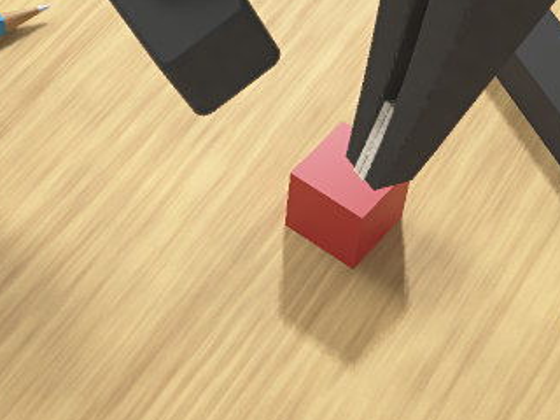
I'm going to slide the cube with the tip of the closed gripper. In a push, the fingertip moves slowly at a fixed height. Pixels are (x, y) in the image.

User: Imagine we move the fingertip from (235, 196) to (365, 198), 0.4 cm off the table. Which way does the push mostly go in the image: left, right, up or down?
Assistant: right

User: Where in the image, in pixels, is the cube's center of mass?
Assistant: (347, 195)

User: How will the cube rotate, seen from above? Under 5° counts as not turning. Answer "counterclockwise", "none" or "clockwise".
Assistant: clockwise
